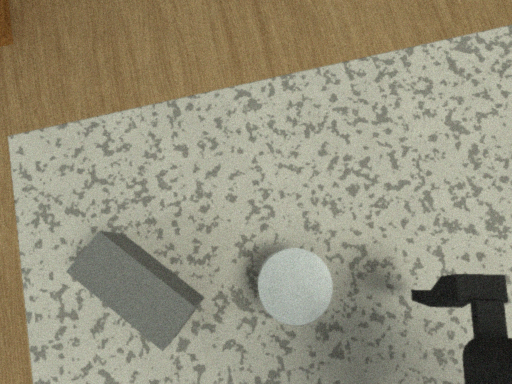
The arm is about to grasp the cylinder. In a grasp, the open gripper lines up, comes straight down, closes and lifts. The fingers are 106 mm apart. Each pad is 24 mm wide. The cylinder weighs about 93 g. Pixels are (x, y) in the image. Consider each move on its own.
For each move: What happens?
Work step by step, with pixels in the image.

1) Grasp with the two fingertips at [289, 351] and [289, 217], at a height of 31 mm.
Way in: clear.
The fingers overlap it by 6 mm from their tips.
Width at the pads: 58 mm
Once gripped, the pads press on it head-on.
Weight: about 93 g
Center of mass: [292, 283], 4 mm horizontally from the middle of where it's gripped
The pads can hold that.
Answer: It's held firmly, and lifts cleanly.

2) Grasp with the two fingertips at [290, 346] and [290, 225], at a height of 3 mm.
Way in: clear.
The fingers overlap it by 34 mm from their tips.
Width at the pads: 58 mm
Once gripped, the pads press on it head-on.
Weight: about 93 g
Center of mass: [292, 283], 0 mm horizontally from the middle of where it's gripped
The pads can hold that.
Answer: It's held firmly, and lifts cleanly.

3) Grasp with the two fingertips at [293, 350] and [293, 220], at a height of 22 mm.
Way in: clear.
The fingers overlap it by 16 mm from their tips.
Width at the pads: 58 mm
Once gripped, the pads press on it head-on.
Weight: about 93 g
Center of mass: [292, 283], 0 mm horizontally from the middle of where it's gripped
The pads can hold that.
Answer: It's held firmly, and lifts cleanly.

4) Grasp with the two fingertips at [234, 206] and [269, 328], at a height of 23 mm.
Way in: clear.
The fingers overlap it by 15 mm from their tips.
They only catch its edge, so the first finger pushes it aside.
Answer: A finger catches its edge, and pushes it aside.

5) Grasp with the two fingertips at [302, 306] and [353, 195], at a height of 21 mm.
Way in: a finger hits the cylinder at [305, 323].
Answer: A finger hits the cylinder on the way in.

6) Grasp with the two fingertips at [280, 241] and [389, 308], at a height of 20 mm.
Way in: clear.
The fingers overlap it by 17 mm from their tips.
They meet a corner or a slope.
That's too steep for friction to hold.
Answer: It slips out as the fingers close.
